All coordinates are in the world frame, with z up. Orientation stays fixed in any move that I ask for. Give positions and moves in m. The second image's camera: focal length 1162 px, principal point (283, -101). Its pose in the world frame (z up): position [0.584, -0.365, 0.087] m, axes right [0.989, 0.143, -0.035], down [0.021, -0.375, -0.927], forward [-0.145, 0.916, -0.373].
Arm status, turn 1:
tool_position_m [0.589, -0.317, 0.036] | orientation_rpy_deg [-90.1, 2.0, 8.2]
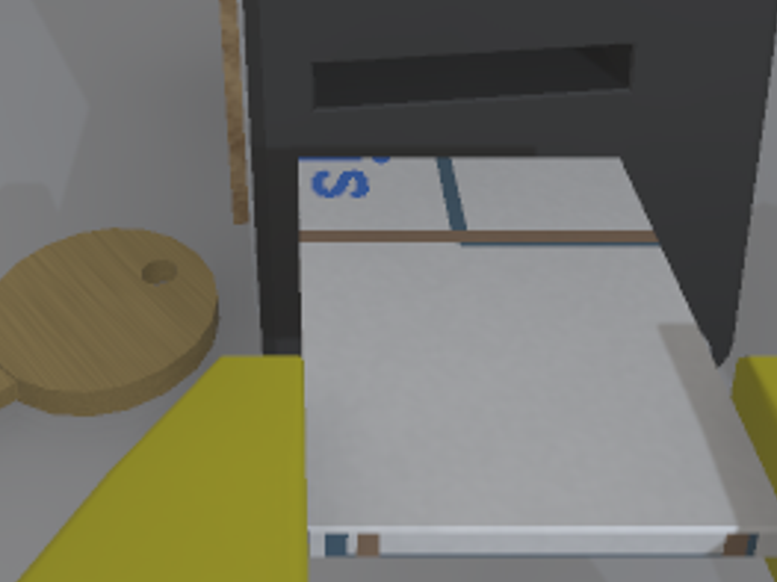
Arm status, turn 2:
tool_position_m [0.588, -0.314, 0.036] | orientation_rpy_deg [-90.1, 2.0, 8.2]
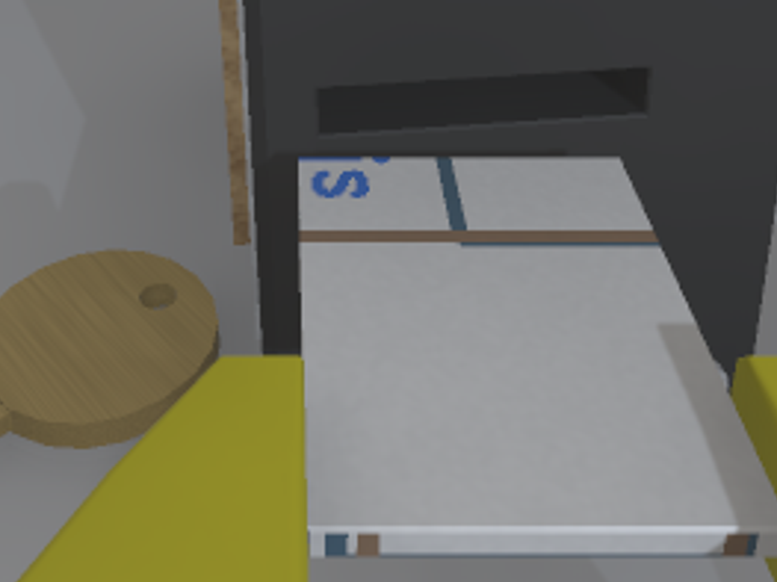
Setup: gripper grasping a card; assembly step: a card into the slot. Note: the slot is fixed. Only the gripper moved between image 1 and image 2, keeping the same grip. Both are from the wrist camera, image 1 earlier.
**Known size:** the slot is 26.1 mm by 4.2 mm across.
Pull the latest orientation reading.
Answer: [-90.1, 2.0, 8.2]
